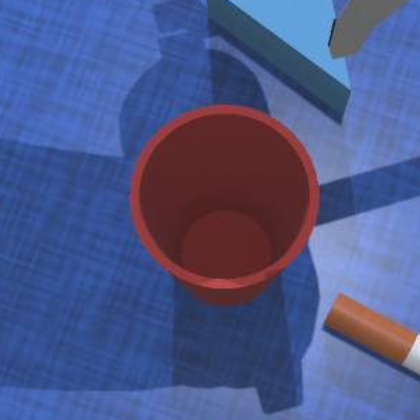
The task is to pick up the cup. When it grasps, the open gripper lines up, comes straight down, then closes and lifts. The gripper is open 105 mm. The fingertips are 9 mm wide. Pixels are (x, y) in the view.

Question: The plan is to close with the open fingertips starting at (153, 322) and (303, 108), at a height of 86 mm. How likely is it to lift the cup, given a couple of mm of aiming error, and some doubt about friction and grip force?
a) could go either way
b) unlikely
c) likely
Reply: c
